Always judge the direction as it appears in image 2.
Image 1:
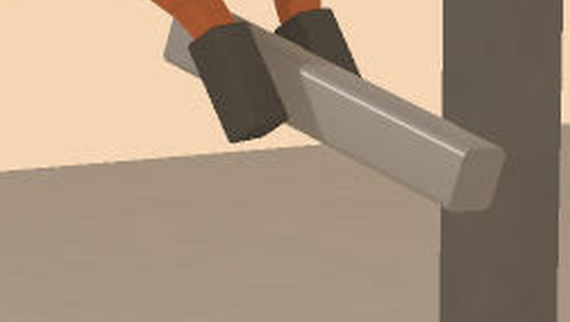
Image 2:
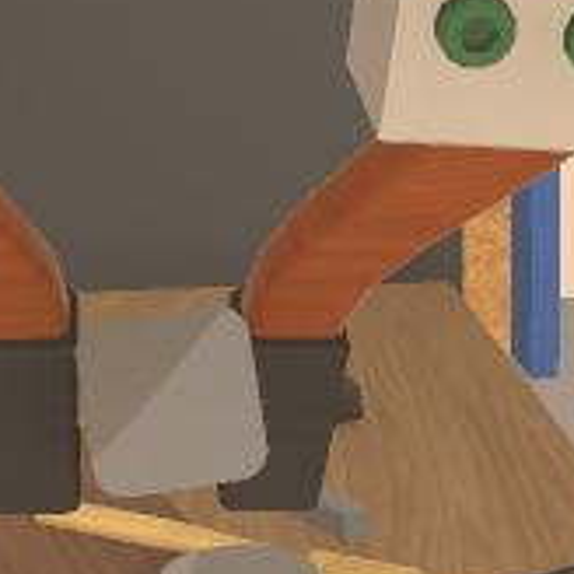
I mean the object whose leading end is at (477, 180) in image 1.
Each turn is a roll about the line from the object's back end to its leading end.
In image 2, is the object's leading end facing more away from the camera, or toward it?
away

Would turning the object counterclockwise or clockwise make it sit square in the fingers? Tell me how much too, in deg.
clockwise, 8 deg
